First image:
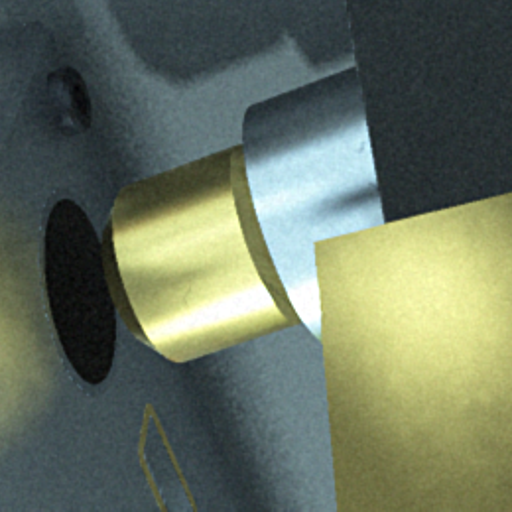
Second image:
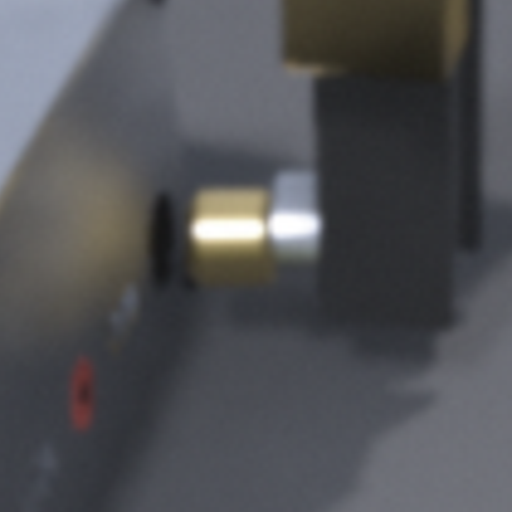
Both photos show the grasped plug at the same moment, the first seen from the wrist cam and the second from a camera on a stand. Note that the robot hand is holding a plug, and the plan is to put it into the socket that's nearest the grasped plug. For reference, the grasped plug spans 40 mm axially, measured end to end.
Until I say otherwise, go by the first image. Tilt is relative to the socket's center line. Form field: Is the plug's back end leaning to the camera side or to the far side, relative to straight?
The back end leans 4° to the camera side.

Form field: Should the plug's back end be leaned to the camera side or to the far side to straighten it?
The back end should be leaned 4° to the far side.

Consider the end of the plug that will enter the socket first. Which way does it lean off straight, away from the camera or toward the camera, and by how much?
Away from the camera, 4°

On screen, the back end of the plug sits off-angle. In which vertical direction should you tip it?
Down

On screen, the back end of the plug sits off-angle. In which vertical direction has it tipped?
Up
